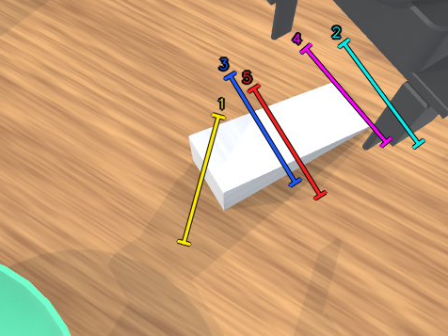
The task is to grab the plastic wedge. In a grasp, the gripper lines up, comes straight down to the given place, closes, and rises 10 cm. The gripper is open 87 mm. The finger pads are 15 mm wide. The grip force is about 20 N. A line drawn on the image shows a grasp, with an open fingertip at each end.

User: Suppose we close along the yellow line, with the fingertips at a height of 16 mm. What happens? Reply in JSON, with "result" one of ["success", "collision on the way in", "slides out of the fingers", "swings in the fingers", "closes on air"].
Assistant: {"result": "slides out of the fingers"}
